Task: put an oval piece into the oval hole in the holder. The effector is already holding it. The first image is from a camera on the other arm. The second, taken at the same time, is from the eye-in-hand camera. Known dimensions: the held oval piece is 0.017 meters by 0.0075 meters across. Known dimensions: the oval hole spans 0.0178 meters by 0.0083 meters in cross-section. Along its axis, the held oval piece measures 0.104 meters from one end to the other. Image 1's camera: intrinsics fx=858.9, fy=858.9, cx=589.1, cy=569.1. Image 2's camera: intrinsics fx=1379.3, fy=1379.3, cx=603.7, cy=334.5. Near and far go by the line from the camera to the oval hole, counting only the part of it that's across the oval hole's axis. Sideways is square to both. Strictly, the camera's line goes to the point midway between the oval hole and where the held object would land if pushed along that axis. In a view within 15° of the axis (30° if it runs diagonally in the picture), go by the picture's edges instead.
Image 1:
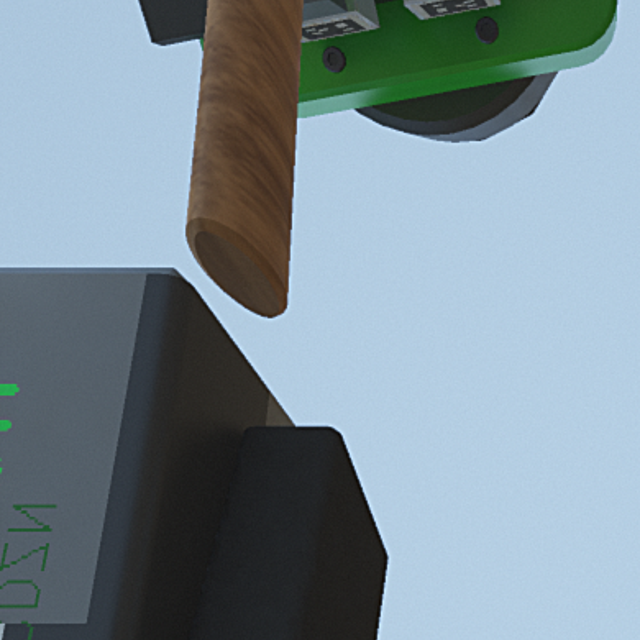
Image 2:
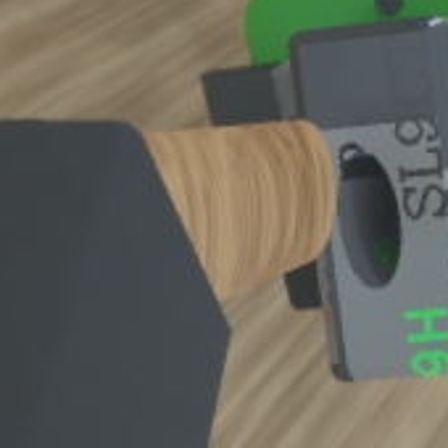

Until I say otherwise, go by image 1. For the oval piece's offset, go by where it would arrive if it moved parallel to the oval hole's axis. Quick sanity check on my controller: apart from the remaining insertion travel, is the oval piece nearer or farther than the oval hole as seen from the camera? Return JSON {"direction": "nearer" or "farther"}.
{"direction": "nearer"}
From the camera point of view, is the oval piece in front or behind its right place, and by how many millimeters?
In front, 5.9 mm
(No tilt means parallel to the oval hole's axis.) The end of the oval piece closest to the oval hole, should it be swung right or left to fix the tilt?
It should be swung left.
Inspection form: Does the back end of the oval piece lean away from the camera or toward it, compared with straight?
The back end leans 3° away from the camera.
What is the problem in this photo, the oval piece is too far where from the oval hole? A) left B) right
B
